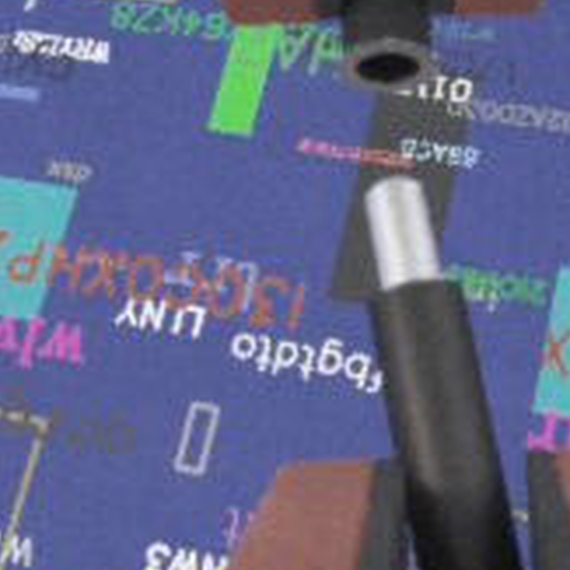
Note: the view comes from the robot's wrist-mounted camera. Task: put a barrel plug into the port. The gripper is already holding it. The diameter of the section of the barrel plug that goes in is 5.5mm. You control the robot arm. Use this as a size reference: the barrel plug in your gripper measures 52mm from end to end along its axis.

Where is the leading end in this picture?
[392, 185]
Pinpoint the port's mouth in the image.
[388, 68]
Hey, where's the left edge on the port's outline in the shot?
[355, 69]
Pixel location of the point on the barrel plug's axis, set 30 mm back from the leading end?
[457, 504]
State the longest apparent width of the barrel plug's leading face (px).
41 px
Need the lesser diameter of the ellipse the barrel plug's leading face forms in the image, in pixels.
15 px
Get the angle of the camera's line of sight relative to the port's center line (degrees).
62°
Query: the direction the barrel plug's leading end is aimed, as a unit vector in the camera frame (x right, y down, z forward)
[-0.20, -0.95, 0.26]
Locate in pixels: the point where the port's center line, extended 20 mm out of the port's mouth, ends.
[396, 266]
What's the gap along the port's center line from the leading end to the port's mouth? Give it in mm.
12.0 mm
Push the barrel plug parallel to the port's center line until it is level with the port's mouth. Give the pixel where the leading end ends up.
[387, 68]
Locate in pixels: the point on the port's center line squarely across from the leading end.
[392, 184]
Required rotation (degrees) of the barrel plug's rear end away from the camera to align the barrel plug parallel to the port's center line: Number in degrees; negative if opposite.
0
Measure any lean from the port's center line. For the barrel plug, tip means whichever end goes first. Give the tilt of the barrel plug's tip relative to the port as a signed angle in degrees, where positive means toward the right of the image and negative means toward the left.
-9°
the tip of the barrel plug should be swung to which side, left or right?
right
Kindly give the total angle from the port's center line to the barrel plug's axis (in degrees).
9°
